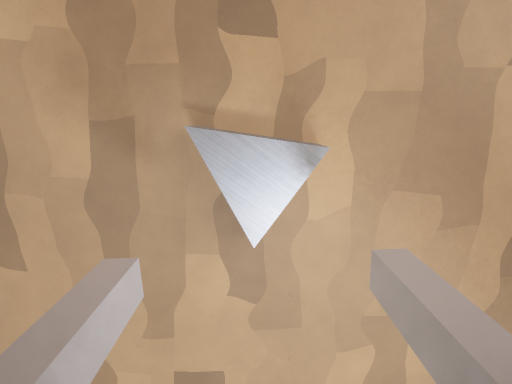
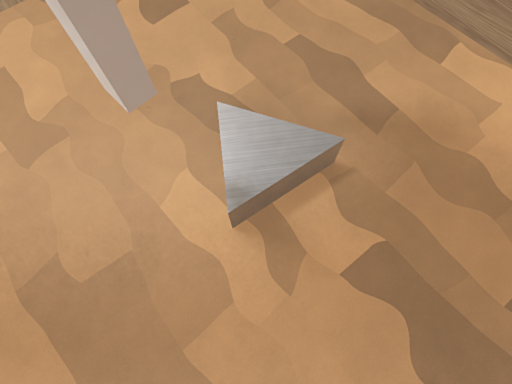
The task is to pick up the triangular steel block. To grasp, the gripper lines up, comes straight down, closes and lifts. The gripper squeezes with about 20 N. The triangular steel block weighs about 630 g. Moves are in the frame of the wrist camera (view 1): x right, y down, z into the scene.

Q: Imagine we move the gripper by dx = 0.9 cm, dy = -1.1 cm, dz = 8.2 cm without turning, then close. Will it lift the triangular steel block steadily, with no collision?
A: No
